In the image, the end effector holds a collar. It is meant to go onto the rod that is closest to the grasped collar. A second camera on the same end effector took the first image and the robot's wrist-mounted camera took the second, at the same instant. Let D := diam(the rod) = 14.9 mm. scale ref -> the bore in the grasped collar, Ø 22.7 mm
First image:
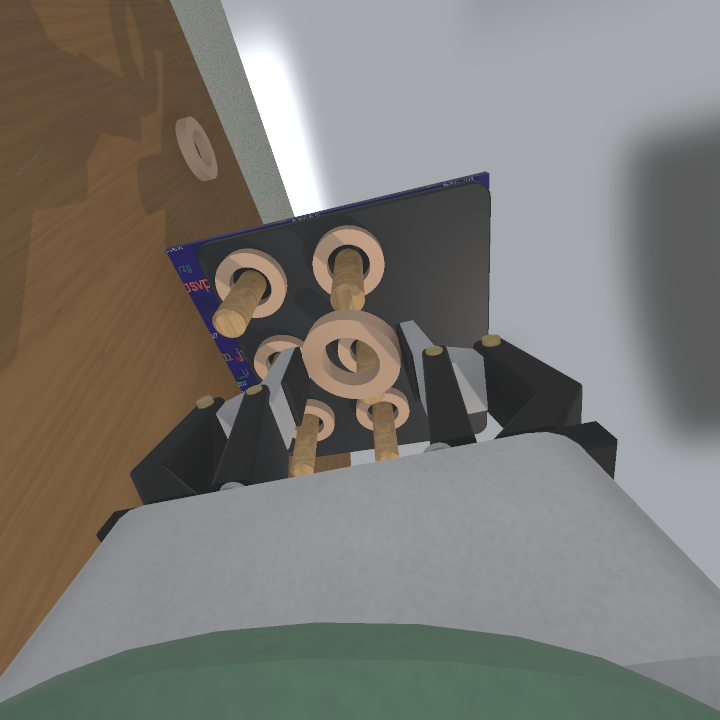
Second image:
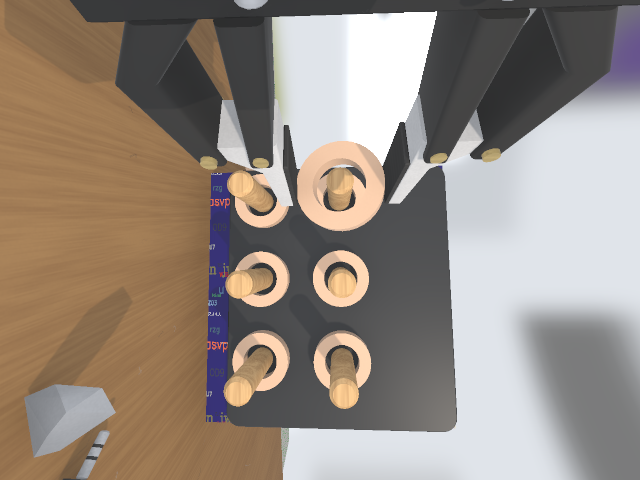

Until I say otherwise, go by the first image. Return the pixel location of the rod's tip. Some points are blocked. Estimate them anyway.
(347, 301)
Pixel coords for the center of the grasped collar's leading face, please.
(353, 351)
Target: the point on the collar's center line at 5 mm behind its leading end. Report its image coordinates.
(351, 358)
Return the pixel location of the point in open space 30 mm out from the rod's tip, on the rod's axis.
(346, 339)
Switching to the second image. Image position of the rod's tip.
(340, 179)
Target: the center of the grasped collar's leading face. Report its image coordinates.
(341, 189)
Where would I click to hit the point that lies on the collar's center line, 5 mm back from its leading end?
(339, 186)
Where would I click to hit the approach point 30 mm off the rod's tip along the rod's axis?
(341, 157)
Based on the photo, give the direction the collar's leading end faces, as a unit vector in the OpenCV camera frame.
[0.23, 0.07, 0.97]
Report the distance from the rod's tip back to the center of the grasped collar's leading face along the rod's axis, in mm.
21
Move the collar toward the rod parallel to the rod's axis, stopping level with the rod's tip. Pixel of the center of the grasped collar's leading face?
(340, 200)
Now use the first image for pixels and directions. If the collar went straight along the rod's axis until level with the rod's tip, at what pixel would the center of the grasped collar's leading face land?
(353, 324)
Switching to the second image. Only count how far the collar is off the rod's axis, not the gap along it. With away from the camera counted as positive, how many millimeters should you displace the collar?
11 mm
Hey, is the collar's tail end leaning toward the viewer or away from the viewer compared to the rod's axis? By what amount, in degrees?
1° toward
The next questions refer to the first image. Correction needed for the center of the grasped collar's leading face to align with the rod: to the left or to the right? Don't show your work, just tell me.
Left
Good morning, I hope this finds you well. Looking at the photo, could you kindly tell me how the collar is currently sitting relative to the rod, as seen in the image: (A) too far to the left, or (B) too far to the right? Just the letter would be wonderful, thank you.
B
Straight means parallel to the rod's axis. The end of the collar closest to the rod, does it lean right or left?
It leans right.
